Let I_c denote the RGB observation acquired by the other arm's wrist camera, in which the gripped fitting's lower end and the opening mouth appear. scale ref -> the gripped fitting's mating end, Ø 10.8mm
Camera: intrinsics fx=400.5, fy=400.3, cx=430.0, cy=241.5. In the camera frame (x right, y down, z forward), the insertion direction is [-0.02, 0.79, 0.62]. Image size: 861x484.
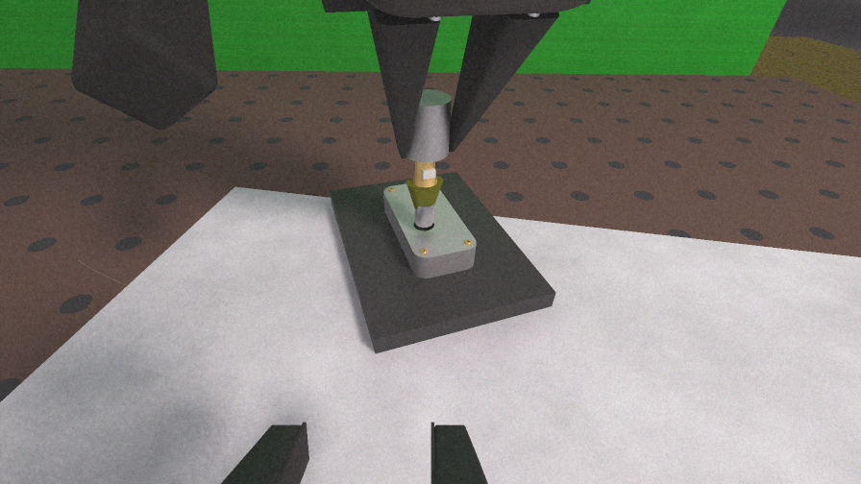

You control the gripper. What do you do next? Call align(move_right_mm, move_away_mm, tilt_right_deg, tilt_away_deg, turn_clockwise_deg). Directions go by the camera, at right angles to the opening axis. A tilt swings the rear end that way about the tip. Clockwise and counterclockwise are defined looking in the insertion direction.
align(0.0, 5.1, 0, 0, 0)
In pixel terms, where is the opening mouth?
(423, 224)
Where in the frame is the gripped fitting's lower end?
(424, 222)
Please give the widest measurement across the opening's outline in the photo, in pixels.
19 px
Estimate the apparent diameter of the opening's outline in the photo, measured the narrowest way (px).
11 px
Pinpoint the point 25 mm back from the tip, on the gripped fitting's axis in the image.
(424, 185)
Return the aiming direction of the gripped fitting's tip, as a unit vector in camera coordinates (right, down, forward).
[-0.03, 0.79, 0.62]
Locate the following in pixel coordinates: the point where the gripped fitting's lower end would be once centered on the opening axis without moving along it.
(424, 217)
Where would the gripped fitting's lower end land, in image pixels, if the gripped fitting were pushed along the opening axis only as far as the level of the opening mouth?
(423, 229)
